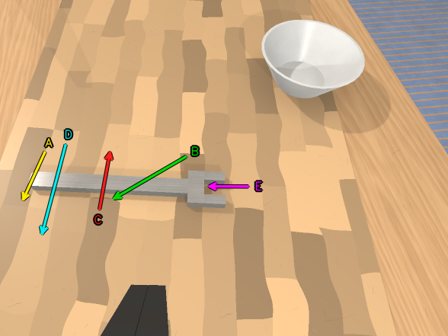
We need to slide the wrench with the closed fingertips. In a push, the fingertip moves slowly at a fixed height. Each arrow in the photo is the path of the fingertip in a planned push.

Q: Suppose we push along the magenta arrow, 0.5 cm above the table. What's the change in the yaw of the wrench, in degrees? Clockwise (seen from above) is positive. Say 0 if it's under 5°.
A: 0
